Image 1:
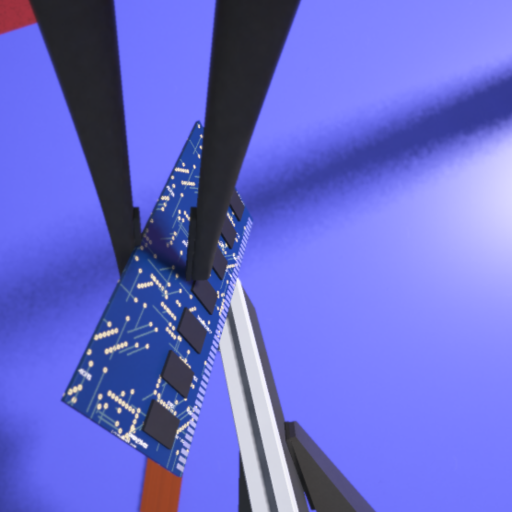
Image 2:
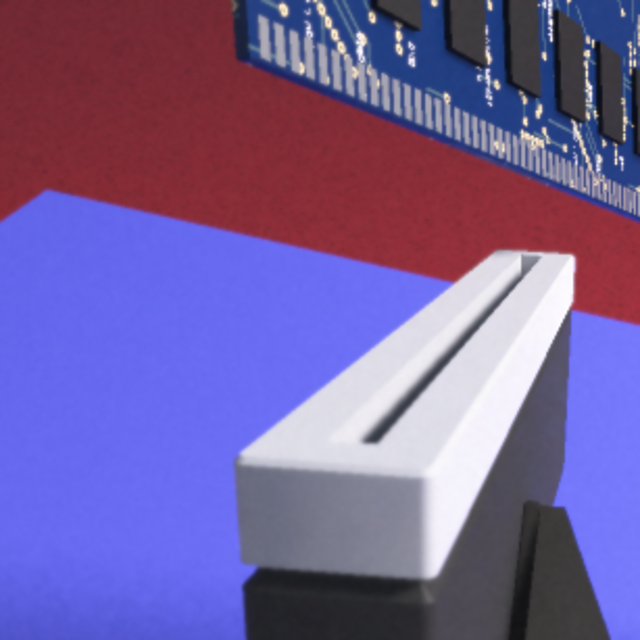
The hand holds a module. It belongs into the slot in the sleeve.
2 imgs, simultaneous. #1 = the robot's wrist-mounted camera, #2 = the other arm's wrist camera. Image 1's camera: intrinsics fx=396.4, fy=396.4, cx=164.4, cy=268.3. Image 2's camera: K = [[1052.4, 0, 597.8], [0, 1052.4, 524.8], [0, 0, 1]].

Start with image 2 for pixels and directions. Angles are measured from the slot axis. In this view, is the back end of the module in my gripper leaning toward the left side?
Yes
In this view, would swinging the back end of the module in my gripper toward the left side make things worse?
Yes
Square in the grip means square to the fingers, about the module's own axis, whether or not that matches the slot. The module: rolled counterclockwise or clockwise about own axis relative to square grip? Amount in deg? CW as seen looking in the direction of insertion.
Clockwise, 22 degrees
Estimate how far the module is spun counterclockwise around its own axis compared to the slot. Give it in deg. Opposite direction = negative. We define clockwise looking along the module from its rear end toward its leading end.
-21
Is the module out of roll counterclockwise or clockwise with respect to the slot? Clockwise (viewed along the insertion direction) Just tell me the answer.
Clockwise
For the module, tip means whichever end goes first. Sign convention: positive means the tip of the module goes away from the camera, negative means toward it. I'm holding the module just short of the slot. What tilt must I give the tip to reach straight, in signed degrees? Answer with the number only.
16
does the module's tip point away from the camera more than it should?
no
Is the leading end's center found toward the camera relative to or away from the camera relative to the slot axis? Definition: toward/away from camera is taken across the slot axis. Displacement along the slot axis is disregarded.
Away
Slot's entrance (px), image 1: (252, 418)
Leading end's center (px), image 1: (222, 323)
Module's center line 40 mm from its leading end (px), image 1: (162, 245)
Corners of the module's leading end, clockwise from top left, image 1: (248, 225), (252, 225), (184, 468), (180, 466)
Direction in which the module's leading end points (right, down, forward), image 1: [0.51, 0.63, 0.59]
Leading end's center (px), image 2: (515, 170)
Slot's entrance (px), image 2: (479, 310)
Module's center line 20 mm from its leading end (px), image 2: (508, 8)
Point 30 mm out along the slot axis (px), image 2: (484, 2)
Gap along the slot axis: 13 mm
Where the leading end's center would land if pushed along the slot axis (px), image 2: (512, 273)
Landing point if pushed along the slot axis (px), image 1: (233, 336)
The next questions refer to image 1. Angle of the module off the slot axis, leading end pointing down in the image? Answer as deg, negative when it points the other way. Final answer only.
14
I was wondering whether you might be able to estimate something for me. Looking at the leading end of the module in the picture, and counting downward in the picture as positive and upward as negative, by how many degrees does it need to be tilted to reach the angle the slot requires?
-14°
